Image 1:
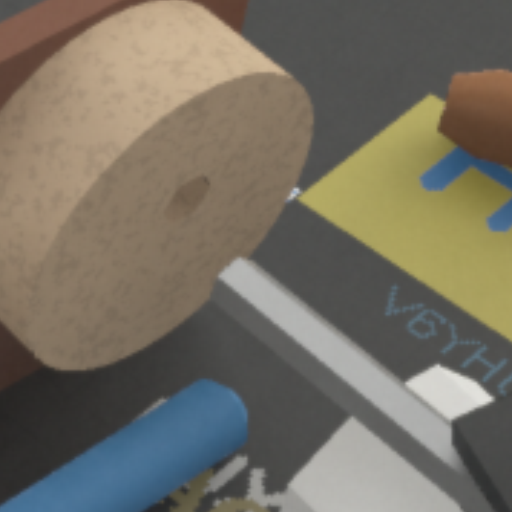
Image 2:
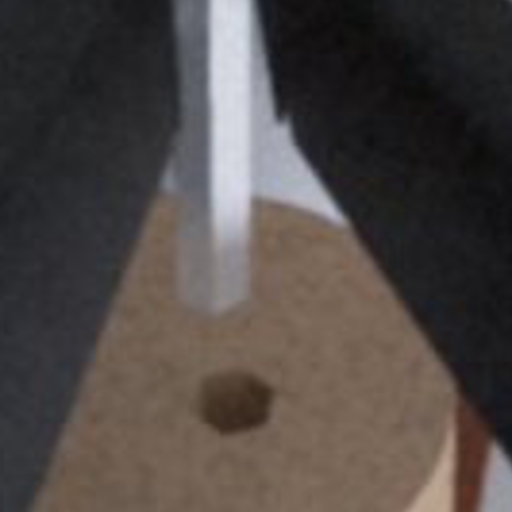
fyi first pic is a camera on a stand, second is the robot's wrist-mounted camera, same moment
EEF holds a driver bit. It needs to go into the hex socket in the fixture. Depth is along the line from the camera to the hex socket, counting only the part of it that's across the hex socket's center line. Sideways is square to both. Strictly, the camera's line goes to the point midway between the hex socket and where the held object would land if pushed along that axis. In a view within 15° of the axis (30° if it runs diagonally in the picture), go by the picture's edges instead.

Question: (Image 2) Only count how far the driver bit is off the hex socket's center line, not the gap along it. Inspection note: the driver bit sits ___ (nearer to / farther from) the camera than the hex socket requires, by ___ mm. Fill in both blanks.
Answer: Farther from, 3 mm

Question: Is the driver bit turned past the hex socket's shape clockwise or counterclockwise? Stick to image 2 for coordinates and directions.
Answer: counterclockwise

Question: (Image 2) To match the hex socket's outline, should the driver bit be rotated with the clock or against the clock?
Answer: with

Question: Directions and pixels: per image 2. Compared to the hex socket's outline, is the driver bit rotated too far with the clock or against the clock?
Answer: against

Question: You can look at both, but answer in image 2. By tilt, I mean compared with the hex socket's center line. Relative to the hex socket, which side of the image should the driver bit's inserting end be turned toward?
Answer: Right

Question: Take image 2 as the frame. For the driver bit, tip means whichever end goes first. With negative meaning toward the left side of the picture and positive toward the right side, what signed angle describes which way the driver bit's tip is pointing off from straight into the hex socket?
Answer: -2°

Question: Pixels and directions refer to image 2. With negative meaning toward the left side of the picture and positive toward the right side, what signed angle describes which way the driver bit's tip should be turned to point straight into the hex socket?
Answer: +2°

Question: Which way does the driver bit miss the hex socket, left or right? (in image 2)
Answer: left

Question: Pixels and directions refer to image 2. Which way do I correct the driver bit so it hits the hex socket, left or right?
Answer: right

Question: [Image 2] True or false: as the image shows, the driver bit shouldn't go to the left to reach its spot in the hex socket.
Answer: True
